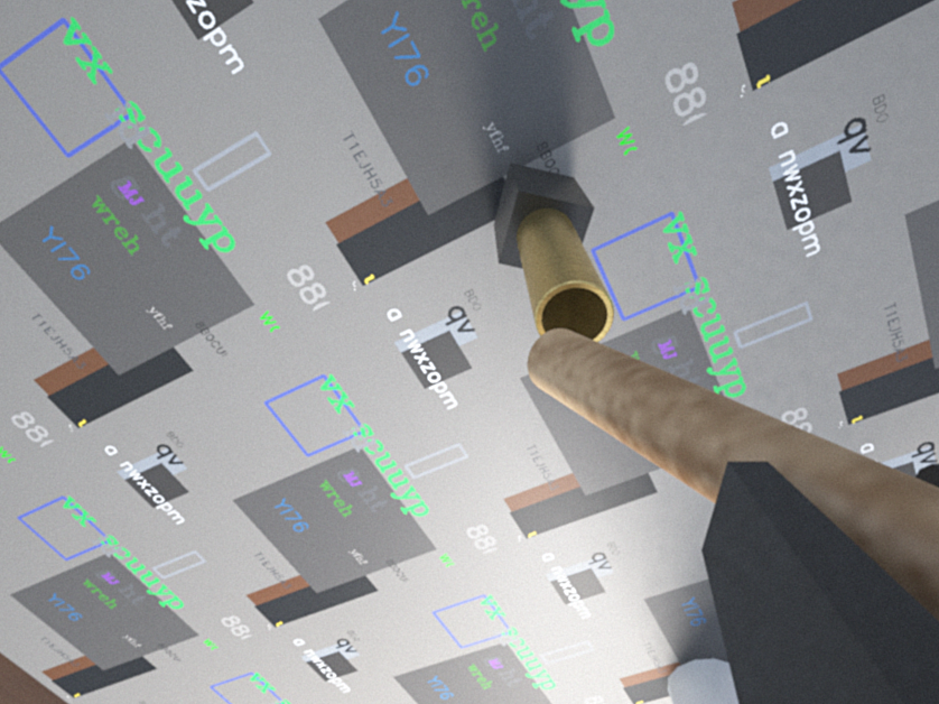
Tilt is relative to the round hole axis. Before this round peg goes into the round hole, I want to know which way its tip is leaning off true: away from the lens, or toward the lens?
Away from the lens
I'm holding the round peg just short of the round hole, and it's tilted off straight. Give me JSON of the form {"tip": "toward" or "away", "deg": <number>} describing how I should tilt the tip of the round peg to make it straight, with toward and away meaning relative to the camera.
{"tip": "toward", "deg": 6}
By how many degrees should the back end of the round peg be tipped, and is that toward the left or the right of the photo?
24°, toward the left.
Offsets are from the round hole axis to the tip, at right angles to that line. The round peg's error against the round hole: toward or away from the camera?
Away
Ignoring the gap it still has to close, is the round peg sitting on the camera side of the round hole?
No
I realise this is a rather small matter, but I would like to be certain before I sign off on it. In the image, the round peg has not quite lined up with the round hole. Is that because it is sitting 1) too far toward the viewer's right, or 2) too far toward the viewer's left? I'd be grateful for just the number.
2
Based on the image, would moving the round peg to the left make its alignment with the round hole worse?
Yes
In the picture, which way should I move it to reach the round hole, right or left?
right
